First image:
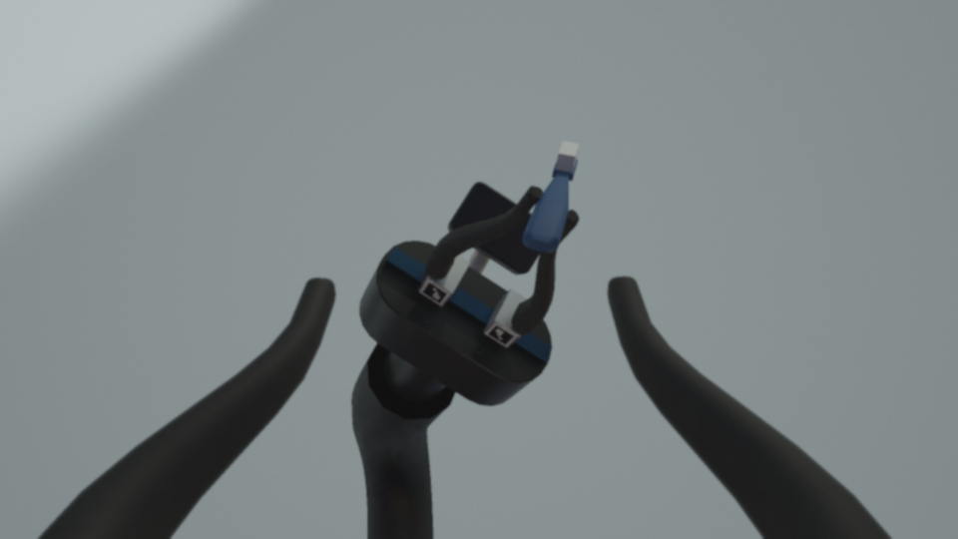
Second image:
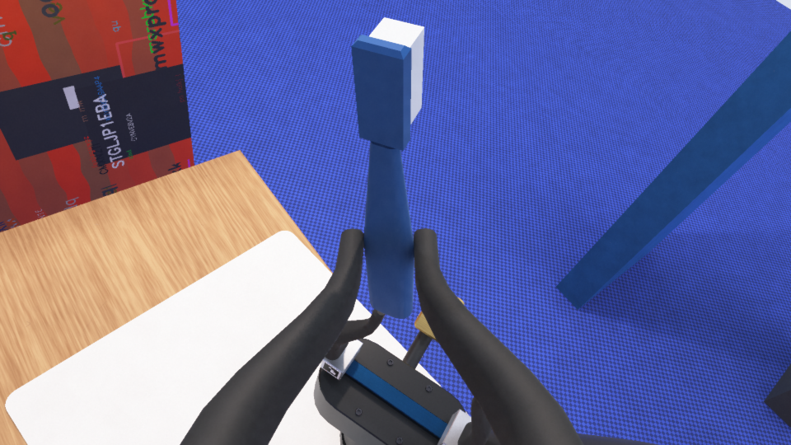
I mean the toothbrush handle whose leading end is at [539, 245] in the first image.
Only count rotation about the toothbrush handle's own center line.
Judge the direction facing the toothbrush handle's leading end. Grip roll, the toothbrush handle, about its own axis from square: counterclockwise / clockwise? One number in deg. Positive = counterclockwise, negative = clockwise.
24

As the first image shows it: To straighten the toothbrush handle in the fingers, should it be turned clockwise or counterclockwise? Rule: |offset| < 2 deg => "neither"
clockwise

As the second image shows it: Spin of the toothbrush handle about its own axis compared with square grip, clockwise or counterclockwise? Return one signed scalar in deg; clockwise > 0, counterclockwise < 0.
24

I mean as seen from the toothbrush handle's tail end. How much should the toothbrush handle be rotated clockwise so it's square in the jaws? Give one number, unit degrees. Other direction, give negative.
-24
